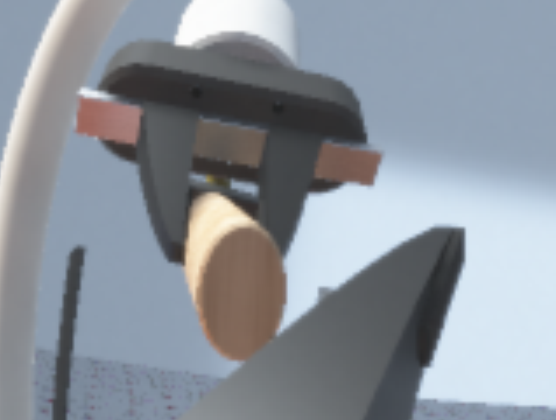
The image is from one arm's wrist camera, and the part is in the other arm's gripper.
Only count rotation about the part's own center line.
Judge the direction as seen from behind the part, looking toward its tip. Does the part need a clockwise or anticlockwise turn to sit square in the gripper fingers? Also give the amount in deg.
Anticlockwise, 4°
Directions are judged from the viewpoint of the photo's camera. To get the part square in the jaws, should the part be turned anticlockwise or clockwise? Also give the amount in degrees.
Clockwise, 4°
